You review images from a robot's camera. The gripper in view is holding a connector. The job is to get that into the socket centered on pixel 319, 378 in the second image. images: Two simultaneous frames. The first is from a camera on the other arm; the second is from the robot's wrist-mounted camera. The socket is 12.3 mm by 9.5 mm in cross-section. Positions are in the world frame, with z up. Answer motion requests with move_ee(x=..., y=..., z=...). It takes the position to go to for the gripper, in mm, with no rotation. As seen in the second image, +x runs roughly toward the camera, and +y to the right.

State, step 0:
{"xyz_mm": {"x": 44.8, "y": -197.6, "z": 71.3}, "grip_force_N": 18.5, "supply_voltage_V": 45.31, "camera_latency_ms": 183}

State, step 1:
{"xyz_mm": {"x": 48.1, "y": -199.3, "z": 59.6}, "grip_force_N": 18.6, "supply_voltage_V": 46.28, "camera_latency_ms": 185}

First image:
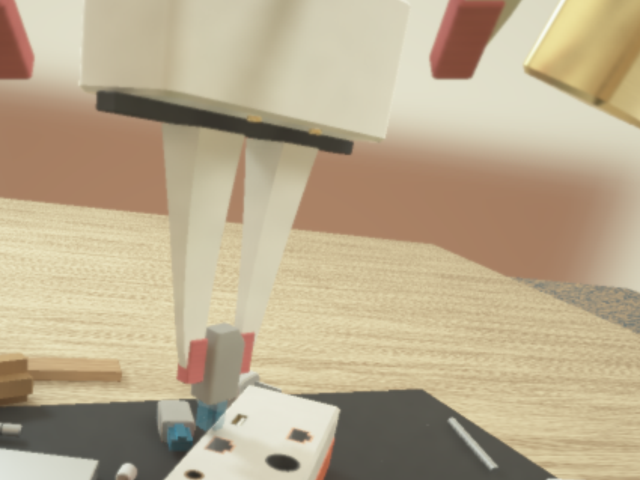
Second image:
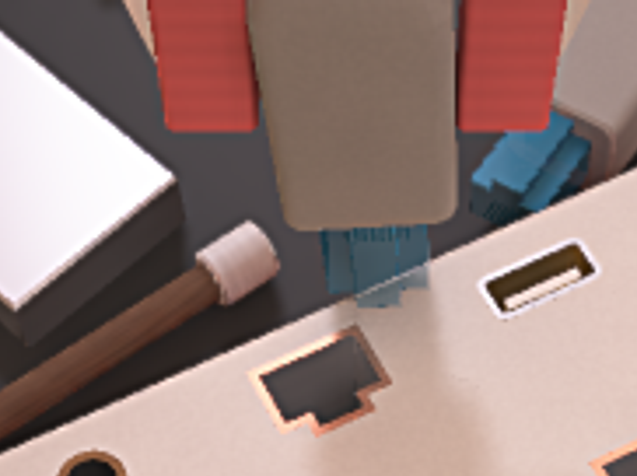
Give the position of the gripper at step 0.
{"x": 44.8, "y": -197.6, "z": 71.3}

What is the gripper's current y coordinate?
-199.3 mm

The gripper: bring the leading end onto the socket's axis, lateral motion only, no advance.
move_ee(x=62.0, y=-205.4, z=59.6)
